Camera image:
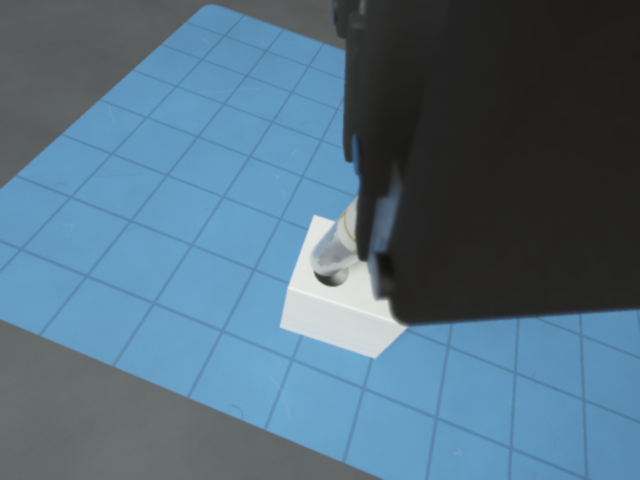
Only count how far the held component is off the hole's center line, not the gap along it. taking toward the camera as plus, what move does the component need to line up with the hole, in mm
+1.4 mm

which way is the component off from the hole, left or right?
left

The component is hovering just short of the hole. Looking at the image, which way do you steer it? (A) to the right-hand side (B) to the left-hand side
A

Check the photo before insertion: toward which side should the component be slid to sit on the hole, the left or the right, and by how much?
The right, 3.4 mm

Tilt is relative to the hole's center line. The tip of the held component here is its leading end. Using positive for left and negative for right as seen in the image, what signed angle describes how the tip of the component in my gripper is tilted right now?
8°

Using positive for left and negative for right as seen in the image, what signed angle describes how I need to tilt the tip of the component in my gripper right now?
-8°

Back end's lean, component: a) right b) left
a

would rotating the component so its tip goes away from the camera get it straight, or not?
no

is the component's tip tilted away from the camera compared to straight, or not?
yes

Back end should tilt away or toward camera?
away
